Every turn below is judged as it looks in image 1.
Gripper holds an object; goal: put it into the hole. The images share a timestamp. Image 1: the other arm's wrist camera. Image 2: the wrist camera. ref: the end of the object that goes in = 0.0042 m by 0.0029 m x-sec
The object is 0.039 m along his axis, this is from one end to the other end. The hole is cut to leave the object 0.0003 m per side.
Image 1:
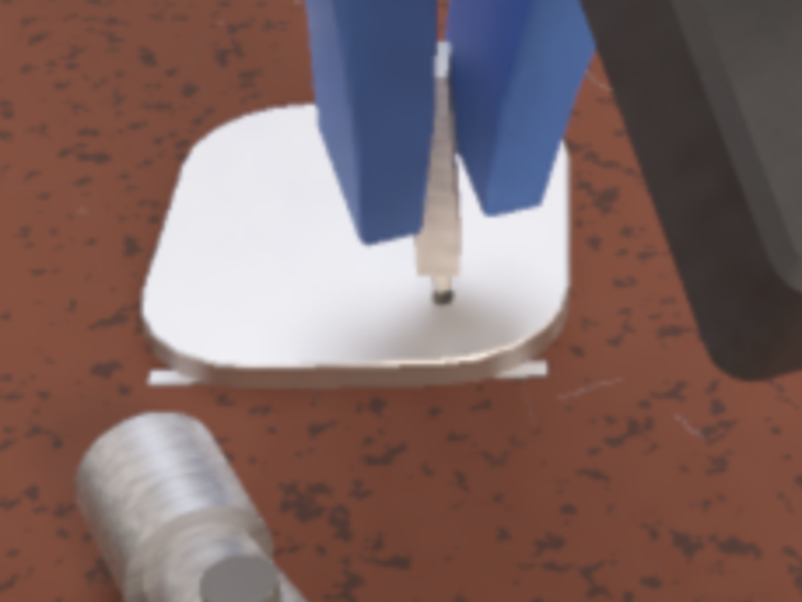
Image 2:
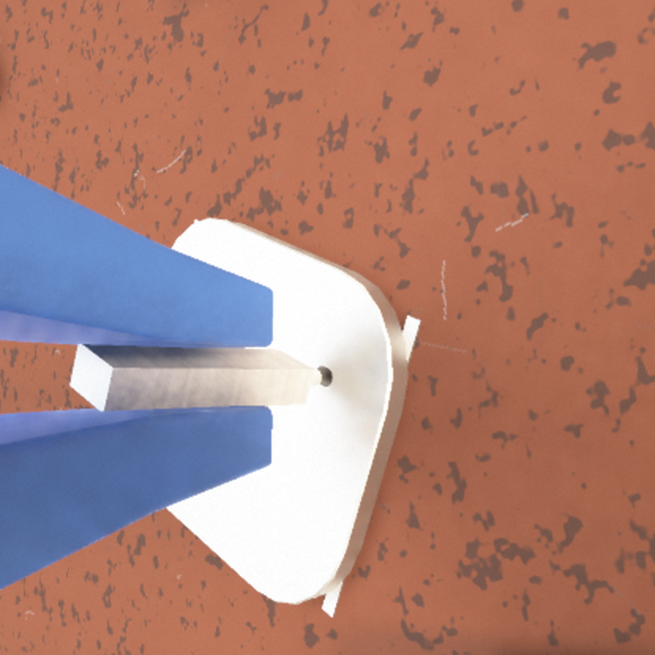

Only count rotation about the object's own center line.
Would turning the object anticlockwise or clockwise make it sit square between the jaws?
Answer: Anticlockwise
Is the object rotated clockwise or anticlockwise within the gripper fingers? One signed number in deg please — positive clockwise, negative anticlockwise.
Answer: 21
